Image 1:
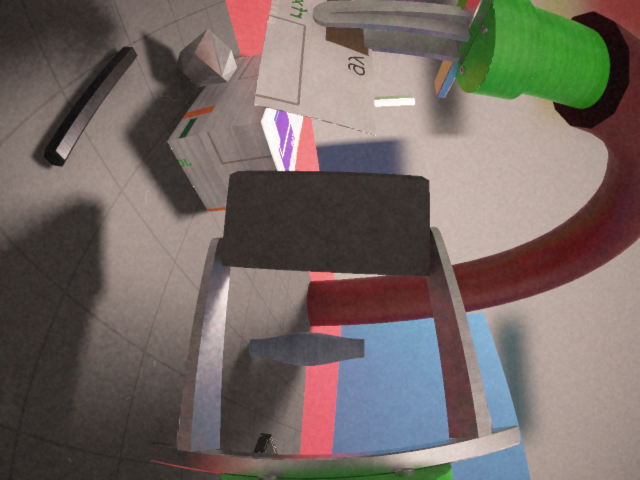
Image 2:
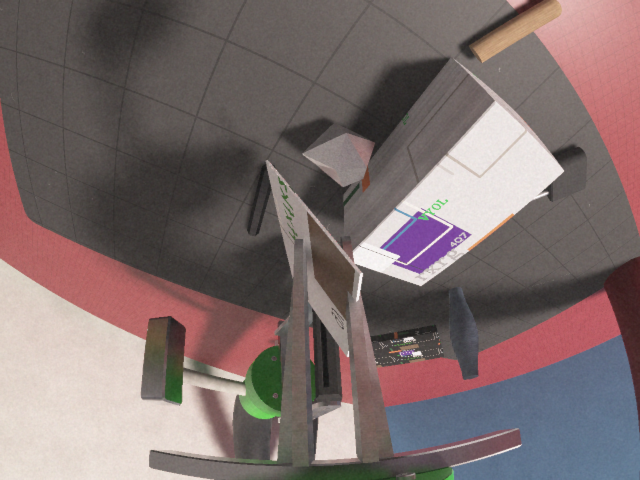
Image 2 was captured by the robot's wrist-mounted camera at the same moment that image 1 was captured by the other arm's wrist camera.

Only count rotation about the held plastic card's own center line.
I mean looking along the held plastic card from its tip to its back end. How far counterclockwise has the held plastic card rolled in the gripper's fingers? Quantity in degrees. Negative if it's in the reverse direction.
-29.8

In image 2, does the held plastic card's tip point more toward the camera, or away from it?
Away

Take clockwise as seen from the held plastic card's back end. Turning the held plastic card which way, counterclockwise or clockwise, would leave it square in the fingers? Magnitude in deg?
Clockwise, 29.8°

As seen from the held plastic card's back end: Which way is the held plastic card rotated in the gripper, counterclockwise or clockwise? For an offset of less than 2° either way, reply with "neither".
Counterclockwise
